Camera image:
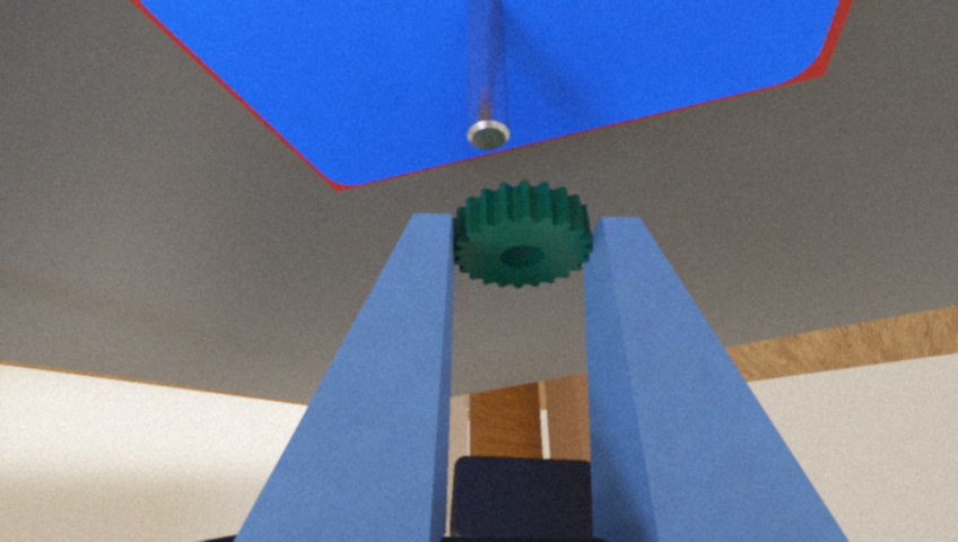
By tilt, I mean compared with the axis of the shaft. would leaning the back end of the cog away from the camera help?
yes

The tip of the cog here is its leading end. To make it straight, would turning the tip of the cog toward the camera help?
Yes

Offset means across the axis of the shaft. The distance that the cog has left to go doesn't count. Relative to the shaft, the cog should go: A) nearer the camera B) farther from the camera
A

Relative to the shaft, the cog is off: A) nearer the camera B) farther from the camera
B

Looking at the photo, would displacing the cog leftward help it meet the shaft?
Yes
